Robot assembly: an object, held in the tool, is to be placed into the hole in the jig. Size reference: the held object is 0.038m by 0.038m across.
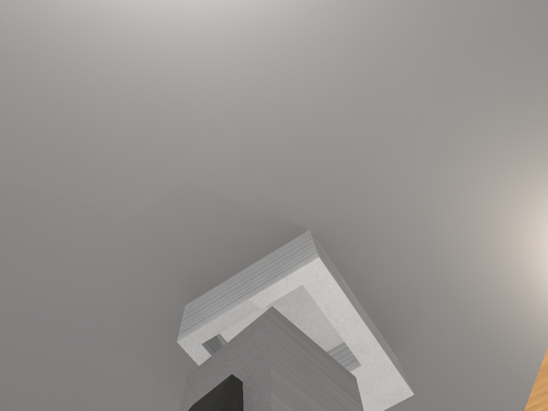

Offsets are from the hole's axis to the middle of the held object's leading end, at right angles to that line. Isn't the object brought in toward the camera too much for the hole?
No

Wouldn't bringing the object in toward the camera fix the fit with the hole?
Yes

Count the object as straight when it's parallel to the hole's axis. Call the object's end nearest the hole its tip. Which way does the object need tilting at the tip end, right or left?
Left

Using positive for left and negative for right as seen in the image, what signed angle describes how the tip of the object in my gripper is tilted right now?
-4°

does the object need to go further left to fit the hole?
no

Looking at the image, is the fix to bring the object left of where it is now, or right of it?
The fix is to bring it right.

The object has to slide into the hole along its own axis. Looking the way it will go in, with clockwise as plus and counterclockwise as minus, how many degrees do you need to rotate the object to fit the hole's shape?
+12°

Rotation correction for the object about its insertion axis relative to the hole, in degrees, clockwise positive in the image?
+12

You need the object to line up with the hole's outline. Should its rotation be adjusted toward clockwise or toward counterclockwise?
It should be adjusted toward clockwise.
